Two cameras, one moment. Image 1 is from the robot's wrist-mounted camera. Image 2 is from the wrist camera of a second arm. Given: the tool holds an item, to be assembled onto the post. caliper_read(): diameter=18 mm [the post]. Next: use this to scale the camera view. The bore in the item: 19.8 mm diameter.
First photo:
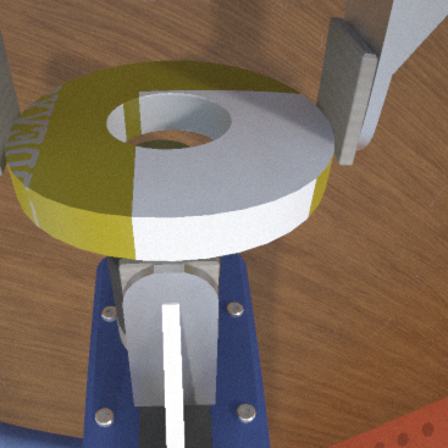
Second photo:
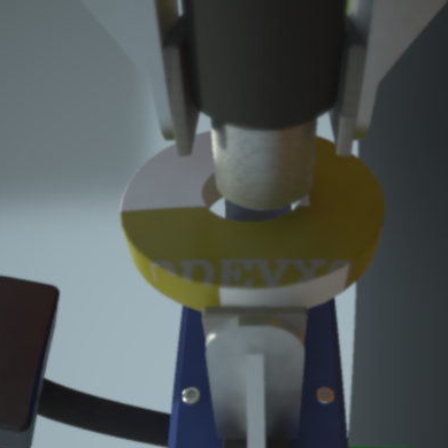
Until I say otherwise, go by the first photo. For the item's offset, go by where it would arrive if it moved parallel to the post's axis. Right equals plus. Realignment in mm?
-1.8 mm

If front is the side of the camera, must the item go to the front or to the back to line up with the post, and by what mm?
To the back, 2.4 mm.
